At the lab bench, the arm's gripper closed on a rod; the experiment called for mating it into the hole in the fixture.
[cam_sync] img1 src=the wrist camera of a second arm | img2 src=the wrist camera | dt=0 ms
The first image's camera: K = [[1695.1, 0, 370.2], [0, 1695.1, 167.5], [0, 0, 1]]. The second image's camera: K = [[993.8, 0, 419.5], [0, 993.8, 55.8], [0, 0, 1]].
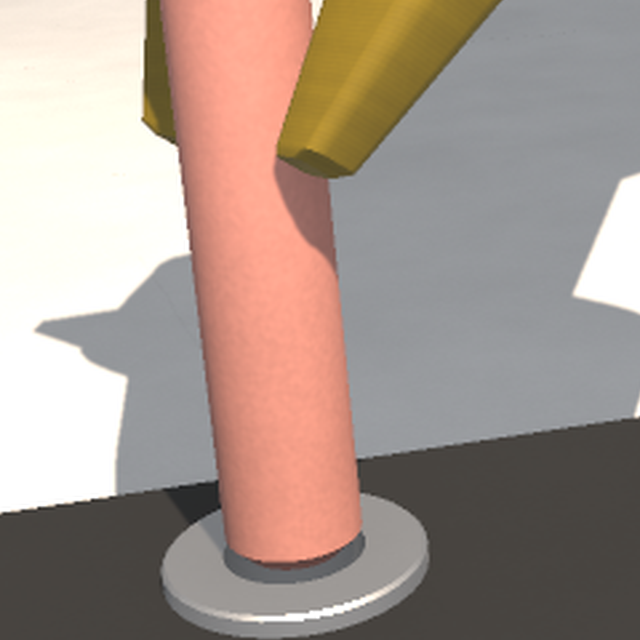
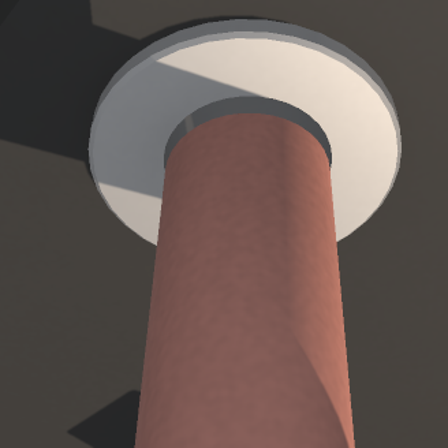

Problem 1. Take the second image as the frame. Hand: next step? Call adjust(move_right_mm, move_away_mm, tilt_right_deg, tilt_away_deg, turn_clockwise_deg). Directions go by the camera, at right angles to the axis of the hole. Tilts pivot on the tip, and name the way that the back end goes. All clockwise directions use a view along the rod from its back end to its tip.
adjust(0.0, 0.2, 0, 0, 0)
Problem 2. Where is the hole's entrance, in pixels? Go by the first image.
(294, 548)
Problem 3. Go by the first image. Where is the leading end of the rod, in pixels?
(295, 545)
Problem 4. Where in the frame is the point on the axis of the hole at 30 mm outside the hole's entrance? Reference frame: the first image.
(262, 267)
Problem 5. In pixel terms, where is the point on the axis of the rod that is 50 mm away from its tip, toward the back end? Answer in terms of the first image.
(242, 61)
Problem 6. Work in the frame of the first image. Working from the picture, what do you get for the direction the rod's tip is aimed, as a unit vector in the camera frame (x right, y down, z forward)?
[0.09, 0.96, 0.26]
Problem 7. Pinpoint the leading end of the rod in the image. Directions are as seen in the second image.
(248, 161)
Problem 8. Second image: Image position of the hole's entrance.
(249, 161)
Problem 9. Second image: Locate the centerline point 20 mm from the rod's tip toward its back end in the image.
(247, 348)
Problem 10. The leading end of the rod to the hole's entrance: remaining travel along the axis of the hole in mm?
0.2 mm
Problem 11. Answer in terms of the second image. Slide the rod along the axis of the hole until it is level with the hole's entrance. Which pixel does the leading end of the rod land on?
(248, 159)
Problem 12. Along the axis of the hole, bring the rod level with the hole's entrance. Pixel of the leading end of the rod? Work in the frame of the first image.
(295, 547)
